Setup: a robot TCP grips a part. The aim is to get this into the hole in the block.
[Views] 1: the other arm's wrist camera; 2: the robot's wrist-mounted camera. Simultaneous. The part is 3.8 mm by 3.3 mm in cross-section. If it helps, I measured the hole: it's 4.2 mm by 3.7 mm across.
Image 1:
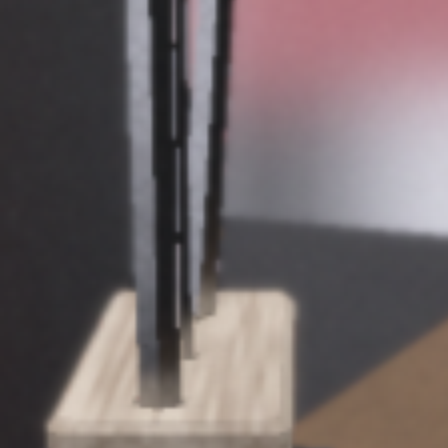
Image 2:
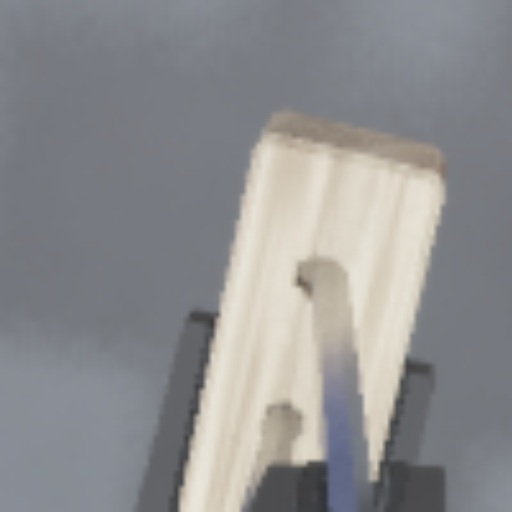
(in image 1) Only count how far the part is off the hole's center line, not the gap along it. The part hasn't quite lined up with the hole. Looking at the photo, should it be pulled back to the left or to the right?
It should be pulled back to the left.
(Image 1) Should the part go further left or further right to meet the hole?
left
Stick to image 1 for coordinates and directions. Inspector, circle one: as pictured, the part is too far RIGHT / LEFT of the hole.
Right
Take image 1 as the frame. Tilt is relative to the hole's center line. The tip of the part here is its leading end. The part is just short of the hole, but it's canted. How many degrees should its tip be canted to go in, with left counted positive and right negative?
-4°
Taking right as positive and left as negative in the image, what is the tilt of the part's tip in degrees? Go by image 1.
-4°
